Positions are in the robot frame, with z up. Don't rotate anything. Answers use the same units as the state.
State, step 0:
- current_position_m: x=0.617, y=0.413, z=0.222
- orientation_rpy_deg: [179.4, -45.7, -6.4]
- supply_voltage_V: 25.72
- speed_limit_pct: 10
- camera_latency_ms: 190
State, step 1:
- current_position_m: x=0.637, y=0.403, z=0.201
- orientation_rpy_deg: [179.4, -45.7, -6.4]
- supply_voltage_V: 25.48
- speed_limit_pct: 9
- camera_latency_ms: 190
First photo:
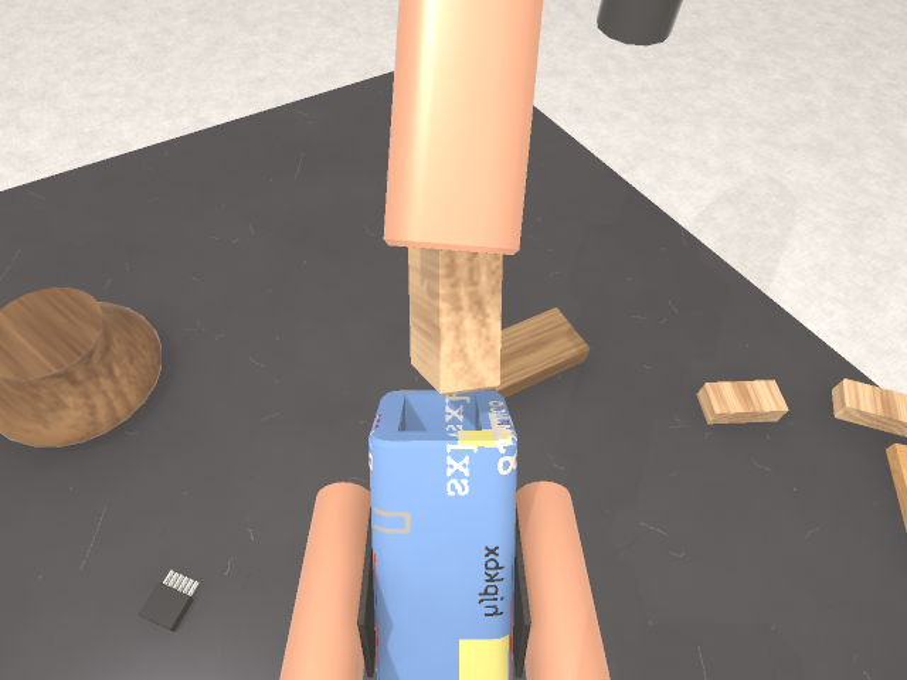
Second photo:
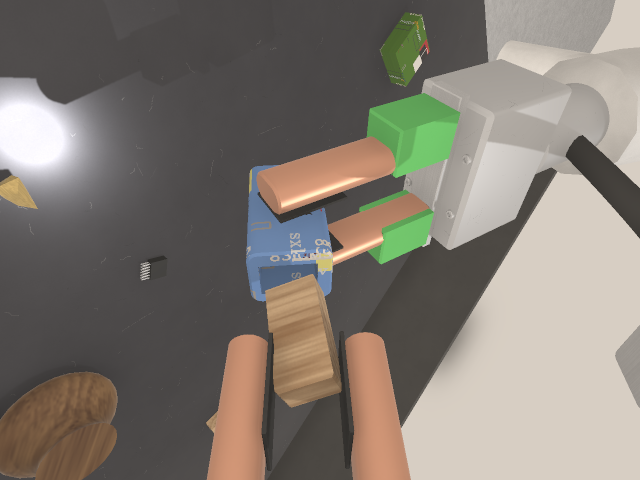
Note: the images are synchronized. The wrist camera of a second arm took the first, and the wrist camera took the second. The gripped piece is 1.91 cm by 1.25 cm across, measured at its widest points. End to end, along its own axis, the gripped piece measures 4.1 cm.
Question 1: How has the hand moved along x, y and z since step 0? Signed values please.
x=0.020, y=-0.010, z=-0.021
